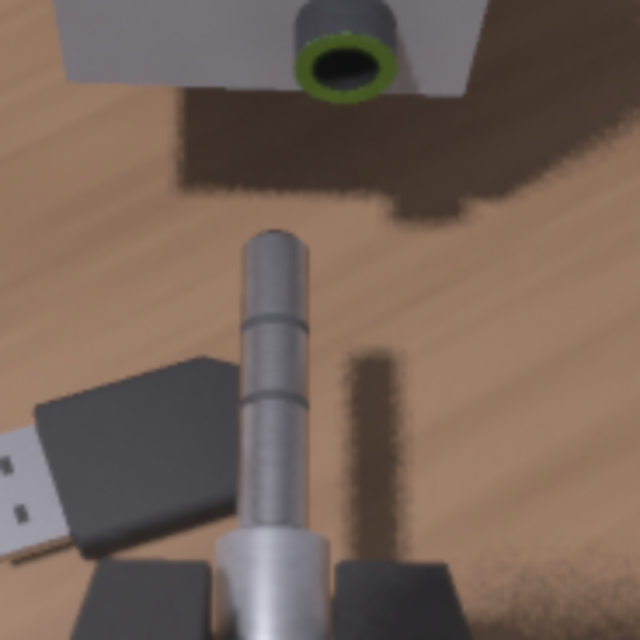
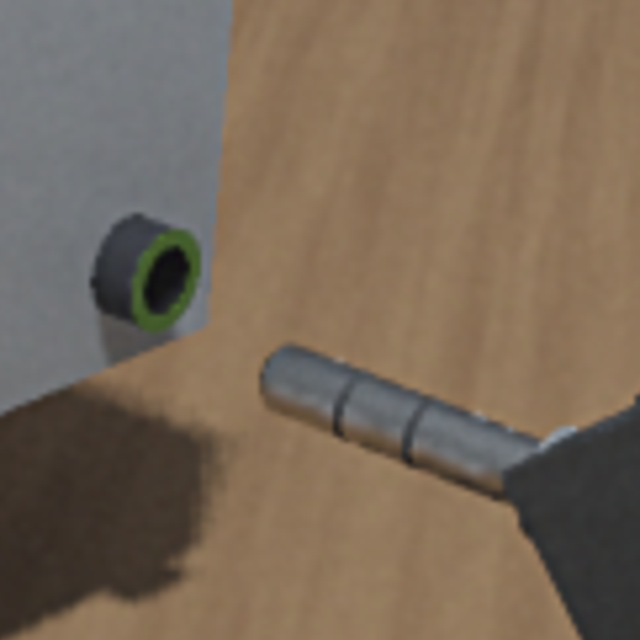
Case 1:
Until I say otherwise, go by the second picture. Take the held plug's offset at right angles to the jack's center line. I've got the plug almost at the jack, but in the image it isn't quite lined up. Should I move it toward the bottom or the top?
top
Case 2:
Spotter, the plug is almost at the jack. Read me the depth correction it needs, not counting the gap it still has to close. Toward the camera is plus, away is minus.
-5.2 mm
